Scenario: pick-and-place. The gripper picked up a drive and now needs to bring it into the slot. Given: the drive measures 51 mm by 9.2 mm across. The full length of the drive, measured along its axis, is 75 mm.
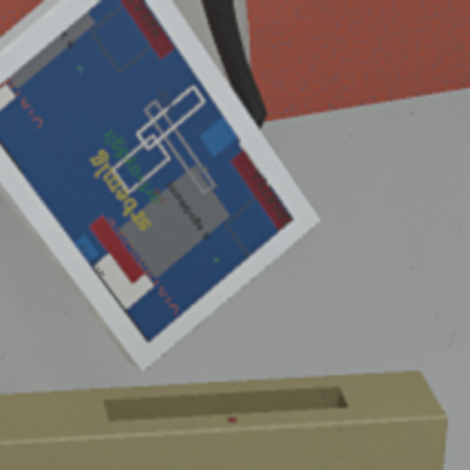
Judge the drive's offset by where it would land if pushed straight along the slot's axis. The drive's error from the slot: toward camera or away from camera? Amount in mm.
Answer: Away from camera, 21 mm.
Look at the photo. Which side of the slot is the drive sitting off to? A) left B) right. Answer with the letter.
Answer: A
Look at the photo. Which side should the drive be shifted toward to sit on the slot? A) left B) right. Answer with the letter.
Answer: B
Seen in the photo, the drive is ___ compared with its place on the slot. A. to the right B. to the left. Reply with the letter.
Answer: B
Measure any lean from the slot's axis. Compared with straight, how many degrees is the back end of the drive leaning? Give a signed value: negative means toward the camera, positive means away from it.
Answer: -5.3°
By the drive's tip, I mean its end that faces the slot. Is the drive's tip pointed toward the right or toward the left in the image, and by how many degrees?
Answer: Toward the right, 33.9°
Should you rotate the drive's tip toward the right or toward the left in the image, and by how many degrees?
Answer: Toward the left, 33.9°
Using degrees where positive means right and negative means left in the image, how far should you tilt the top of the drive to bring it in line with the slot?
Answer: 33.9°
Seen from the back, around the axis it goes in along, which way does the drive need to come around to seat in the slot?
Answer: Clockwise
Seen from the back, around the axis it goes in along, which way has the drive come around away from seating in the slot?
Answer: Counterclockwise
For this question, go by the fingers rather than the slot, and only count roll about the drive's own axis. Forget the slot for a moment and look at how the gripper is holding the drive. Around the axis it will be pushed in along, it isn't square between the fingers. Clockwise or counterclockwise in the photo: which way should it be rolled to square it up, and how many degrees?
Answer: counterclockwise, 6.7 degrees
